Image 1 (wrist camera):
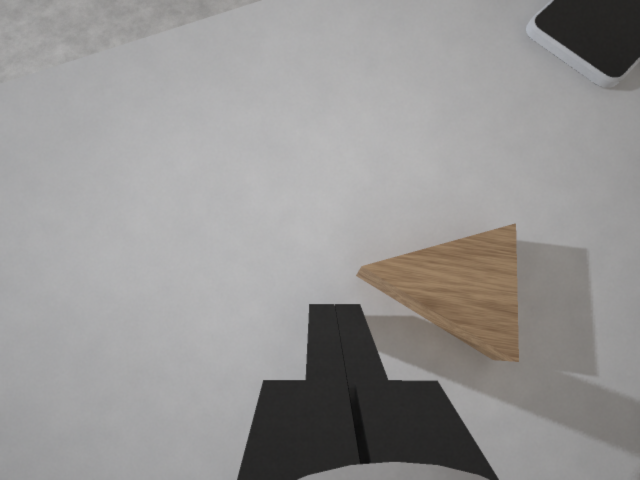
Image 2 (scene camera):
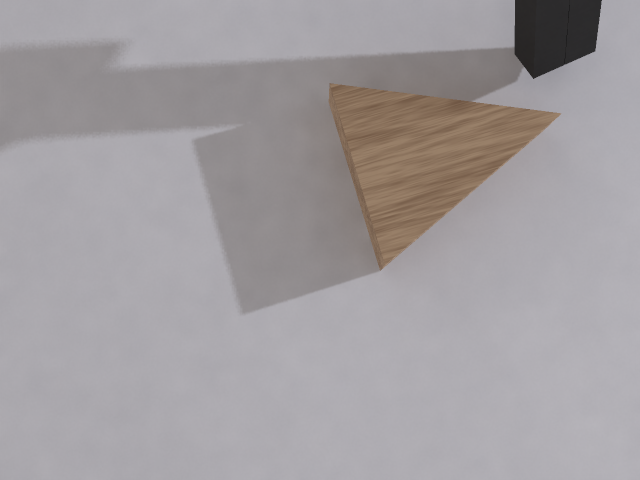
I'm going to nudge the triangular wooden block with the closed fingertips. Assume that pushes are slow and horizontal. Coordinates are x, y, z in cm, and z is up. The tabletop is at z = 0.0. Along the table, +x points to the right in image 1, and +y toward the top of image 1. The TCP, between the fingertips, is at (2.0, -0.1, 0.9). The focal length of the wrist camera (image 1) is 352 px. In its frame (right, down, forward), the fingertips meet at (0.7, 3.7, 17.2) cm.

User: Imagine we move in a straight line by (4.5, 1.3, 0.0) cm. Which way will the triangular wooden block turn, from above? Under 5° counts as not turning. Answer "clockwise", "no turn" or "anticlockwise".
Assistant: clockwise

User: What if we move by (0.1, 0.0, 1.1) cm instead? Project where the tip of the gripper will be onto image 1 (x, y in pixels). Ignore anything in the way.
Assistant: (338, 313)

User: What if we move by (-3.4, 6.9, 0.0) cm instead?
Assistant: (270, 186)
